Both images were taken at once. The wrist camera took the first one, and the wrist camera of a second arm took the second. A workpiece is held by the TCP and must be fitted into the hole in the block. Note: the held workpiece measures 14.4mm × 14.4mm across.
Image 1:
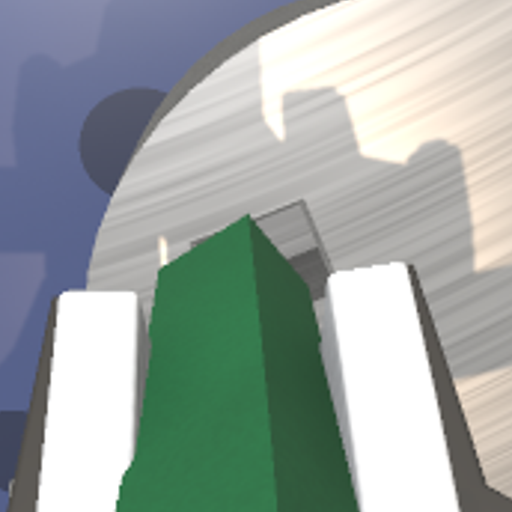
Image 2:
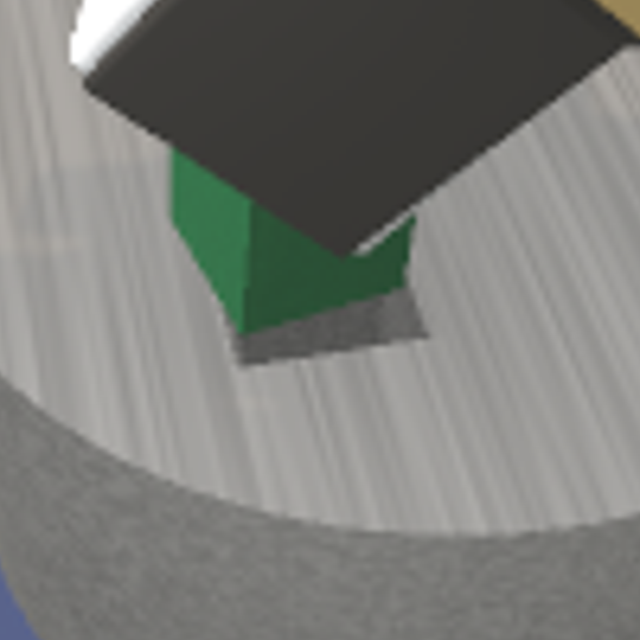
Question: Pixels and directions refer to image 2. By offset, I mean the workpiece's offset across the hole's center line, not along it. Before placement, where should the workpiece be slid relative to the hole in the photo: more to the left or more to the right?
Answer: It should be slid more to the right.
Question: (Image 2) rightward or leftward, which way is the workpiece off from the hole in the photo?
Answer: leftward
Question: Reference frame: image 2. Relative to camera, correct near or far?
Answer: Far
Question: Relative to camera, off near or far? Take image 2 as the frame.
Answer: Near
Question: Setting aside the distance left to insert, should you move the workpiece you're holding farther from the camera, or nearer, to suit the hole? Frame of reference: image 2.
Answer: Farther
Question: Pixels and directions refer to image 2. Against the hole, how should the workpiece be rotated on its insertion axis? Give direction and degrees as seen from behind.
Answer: Clockwise 14°
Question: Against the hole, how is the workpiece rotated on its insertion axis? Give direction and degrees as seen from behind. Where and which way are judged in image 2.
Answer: Anticlockwise 14°
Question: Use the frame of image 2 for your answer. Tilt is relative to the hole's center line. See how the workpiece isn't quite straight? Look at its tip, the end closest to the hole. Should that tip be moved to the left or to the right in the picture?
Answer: Right
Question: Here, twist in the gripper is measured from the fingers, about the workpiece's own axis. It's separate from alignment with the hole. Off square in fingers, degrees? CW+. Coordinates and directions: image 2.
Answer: -31°
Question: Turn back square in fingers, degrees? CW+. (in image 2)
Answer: +31°
